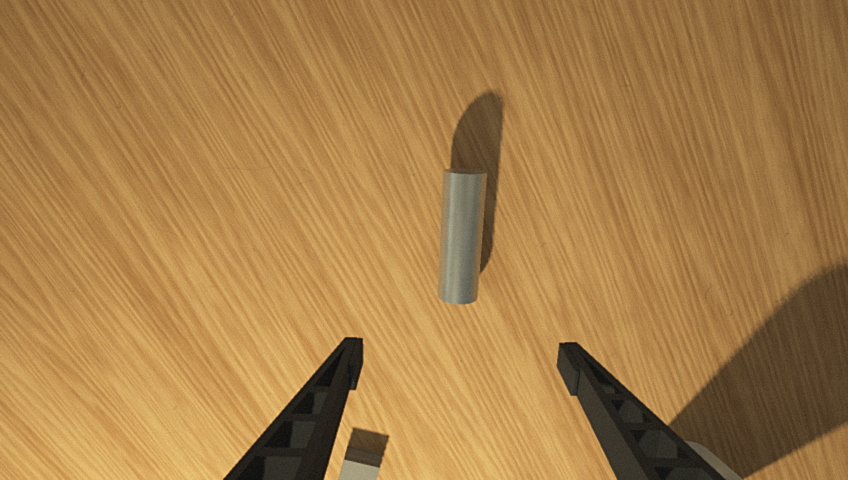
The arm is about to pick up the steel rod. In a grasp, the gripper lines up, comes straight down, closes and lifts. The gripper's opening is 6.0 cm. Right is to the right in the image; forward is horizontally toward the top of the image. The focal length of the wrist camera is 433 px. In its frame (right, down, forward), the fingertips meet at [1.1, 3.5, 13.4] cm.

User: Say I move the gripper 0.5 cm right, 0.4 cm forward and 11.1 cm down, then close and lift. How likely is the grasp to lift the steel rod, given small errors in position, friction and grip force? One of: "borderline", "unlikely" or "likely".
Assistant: borderline
